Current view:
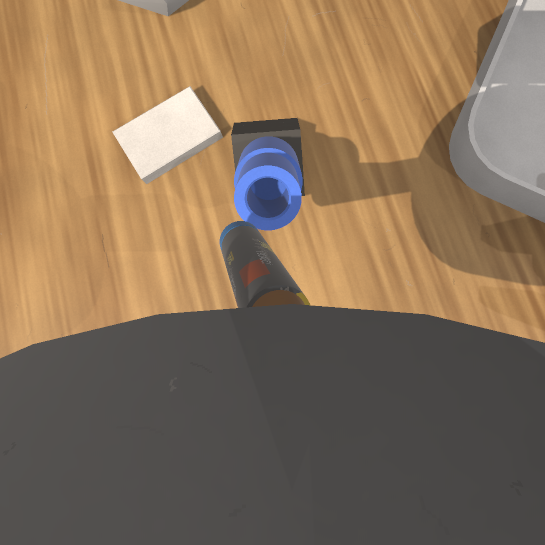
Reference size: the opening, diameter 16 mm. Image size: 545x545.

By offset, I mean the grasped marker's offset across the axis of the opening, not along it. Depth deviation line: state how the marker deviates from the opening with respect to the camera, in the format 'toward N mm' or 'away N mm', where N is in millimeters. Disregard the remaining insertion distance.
away 12.2 mm
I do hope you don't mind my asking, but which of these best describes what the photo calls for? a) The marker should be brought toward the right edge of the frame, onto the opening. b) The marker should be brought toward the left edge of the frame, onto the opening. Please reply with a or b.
a
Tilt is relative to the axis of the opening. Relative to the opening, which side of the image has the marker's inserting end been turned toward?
Left
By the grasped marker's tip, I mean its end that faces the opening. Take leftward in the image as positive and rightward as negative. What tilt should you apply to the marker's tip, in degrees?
-9°
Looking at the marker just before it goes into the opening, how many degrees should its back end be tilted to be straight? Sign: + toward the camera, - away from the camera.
-9°
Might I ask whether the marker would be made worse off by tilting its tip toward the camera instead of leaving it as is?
No
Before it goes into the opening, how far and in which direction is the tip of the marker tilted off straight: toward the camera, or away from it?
9° away from the camera
